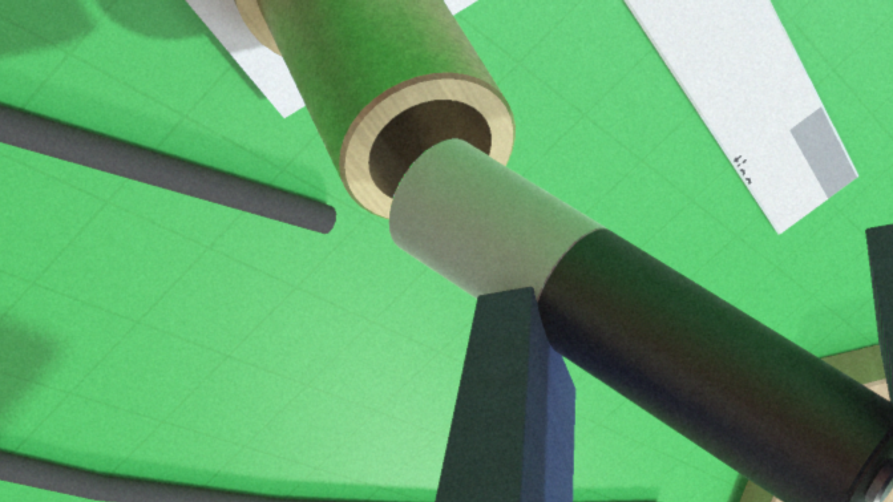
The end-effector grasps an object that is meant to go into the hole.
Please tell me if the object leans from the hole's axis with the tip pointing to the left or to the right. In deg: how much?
Left, 25 deg
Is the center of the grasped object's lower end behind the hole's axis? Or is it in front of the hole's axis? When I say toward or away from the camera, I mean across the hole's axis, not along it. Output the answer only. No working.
In front
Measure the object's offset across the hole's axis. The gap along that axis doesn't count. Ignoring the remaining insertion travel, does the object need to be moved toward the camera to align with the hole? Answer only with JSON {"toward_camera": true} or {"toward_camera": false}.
{"toward_camera": false}
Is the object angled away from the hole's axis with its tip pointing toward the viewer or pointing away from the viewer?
Toward
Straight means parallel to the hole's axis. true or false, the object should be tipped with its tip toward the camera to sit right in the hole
false
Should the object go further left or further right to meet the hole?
right
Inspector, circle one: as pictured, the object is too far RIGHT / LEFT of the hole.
Left
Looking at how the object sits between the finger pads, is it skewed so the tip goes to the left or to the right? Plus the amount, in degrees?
Left, 48 deg
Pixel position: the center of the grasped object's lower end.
(430, 193)
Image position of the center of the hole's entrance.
(431, 153)
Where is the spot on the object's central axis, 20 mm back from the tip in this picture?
(617, 312)
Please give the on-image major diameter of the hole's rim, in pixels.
129 px
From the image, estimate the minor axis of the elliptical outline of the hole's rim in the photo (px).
97 px
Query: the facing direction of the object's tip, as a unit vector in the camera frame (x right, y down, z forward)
[-0.79, -0.52, 0.32]
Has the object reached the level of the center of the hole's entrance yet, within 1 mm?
No
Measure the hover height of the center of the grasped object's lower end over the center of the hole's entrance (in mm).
10 mm
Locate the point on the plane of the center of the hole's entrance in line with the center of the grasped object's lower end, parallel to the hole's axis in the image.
(393, 123)
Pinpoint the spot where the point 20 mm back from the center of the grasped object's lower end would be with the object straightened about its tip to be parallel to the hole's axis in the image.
(520, 361)
